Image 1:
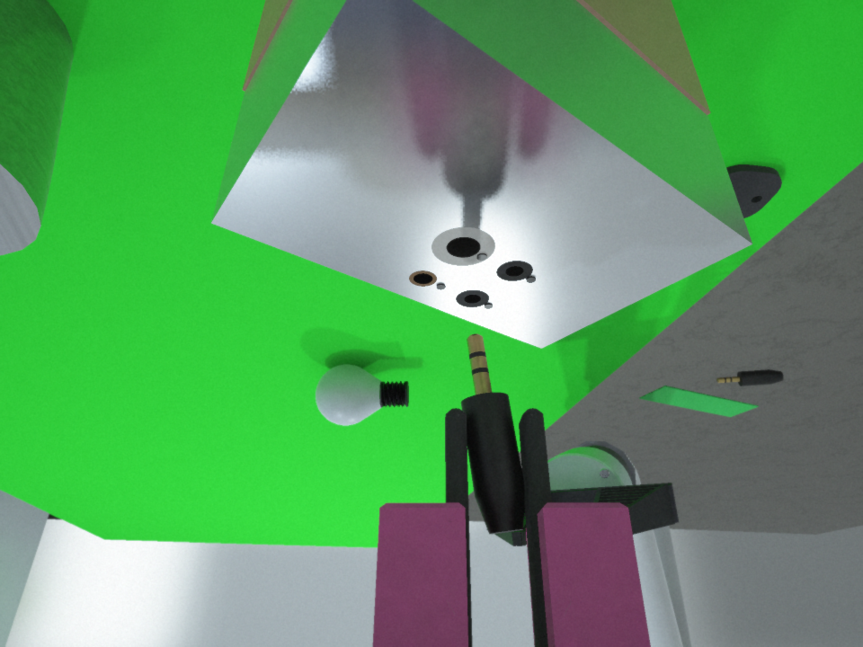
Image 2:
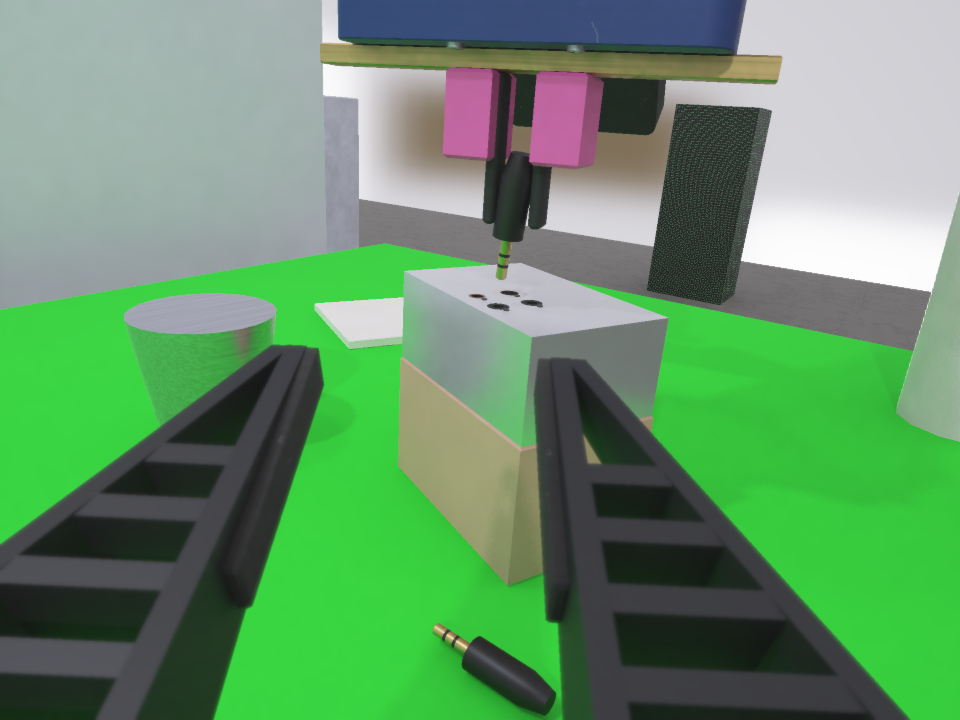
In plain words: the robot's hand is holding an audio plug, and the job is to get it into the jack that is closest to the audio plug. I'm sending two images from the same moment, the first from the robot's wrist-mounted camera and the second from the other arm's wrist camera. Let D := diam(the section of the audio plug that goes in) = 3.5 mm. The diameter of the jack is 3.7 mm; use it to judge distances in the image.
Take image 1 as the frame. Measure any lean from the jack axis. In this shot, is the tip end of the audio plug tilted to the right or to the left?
It's tilted to the left.

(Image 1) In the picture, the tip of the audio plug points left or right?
left

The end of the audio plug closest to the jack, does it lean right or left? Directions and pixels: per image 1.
It leans left.

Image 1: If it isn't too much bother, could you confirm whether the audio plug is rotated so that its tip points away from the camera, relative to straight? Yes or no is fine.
No

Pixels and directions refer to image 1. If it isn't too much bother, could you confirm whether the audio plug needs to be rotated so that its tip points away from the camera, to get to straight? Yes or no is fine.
Yes

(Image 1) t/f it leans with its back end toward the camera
false
